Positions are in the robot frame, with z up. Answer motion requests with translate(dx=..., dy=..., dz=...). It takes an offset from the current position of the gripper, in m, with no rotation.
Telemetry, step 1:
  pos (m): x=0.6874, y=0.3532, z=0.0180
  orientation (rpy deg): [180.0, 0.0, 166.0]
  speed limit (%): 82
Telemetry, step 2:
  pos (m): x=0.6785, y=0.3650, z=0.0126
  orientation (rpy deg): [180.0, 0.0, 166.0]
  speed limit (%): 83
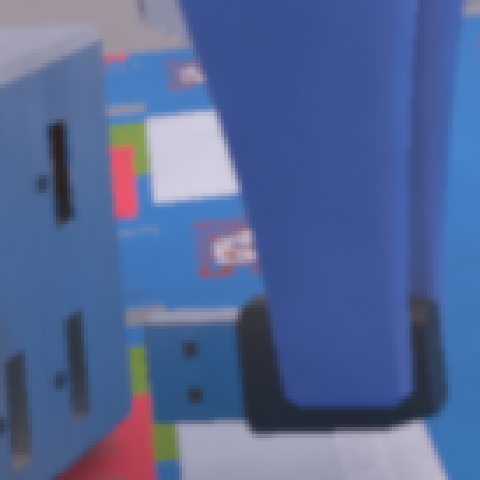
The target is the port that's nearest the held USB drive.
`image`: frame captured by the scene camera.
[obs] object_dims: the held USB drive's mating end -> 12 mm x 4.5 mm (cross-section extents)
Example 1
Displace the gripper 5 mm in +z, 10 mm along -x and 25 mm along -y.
translate(dx=-0.0100, dy=-0.0250, dz=0.0050)

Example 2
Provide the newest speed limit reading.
83%

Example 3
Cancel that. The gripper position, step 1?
x=0.6874, y=0.3532, z=0.0180

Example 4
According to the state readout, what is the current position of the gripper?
x=0.6785, y=0.3650, z=0.0126
